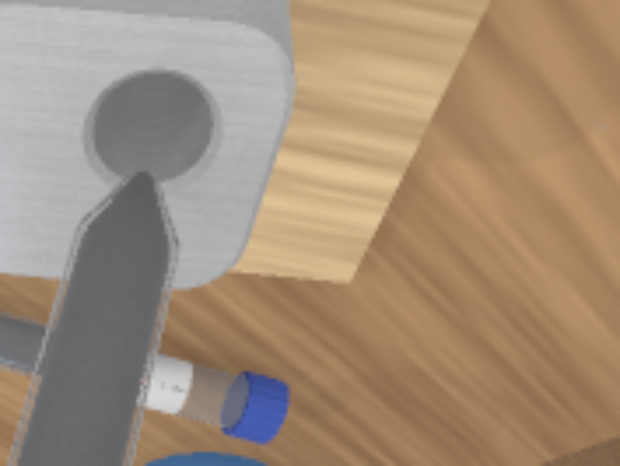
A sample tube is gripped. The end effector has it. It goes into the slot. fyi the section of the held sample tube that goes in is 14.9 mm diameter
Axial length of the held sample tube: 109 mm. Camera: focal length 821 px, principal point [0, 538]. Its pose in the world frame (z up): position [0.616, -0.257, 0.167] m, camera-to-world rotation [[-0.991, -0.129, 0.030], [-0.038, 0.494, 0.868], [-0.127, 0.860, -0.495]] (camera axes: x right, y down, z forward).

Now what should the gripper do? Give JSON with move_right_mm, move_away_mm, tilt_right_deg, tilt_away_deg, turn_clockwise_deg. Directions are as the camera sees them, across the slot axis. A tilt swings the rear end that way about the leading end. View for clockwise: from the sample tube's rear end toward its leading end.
{"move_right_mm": 0.7, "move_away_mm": -4.5, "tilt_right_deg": 8, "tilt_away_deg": -7, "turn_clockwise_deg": 0}

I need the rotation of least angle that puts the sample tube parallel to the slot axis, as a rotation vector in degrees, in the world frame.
[8, -7, 0]

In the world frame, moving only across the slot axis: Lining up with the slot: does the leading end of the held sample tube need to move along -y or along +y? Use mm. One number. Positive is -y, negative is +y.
4.6

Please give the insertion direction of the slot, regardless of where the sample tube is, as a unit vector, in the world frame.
[0.00, 0.00, -1.00]
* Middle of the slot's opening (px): [151, 137]
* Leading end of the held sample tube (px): [144, 175]
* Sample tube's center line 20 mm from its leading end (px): [116, 283]
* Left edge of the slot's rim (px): [91, 138]
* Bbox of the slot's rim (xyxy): [91, 78, 212, 189]
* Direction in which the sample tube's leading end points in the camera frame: [0.25, -0.90, 0.36]
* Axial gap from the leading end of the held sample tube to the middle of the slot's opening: 2.2 mm
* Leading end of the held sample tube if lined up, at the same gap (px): [151, 147]
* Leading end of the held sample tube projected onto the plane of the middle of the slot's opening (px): [144, 166]
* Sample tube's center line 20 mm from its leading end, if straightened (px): [138, 272]
